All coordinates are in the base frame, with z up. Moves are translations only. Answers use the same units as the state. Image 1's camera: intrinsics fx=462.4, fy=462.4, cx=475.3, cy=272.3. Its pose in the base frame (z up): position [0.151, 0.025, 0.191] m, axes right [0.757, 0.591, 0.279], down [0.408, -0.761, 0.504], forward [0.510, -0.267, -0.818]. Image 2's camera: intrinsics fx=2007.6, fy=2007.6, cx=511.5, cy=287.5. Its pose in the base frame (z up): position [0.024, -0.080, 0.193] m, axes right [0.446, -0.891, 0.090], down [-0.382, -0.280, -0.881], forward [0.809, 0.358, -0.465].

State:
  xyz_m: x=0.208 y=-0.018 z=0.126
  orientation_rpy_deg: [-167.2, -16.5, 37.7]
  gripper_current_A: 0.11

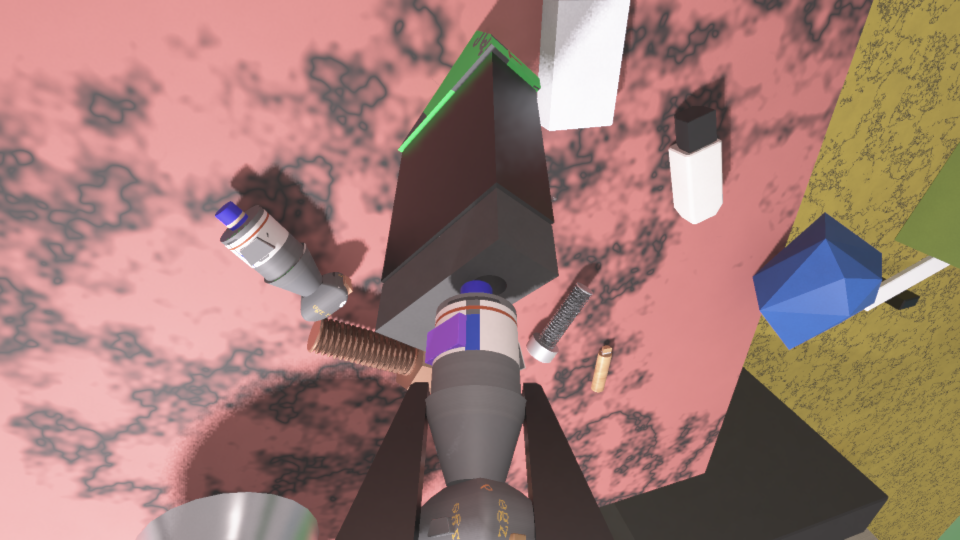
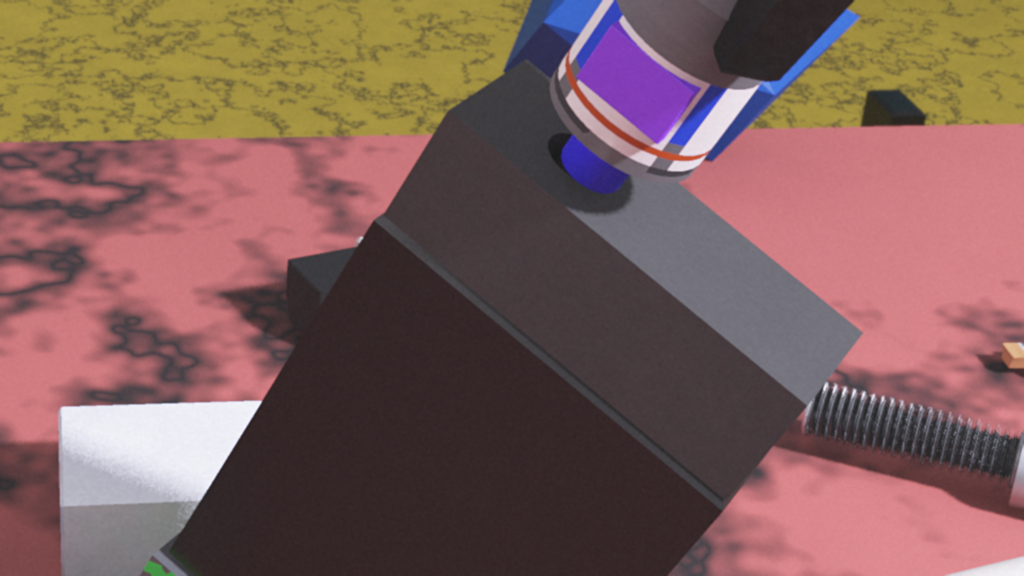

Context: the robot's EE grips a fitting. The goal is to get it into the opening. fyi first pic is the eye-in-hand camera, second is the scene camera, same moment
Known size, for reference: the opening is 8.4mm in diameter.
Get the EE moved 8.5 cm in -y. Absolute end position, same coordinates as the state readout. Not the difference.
x=0.208 y=-0.103 z=0.126
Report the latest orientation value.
[-167.2, -16.5, 37.7]
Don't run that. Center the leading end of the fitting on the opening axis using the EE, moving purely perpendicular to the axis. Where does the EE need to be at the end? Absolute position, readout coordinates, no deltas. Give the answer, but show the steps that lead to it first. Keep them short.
Now at x=0.208 y=-0.018 z=0.126
Move by x=0.002 y=0.002 z=0.001
x: 0.208 + 0.002 = 0.210
y: -0.018 + 0.002 = -0.016
z: 0.126 + 0.001 = 0.127
Answer: x=0.210 y=-0.016 z=0.127
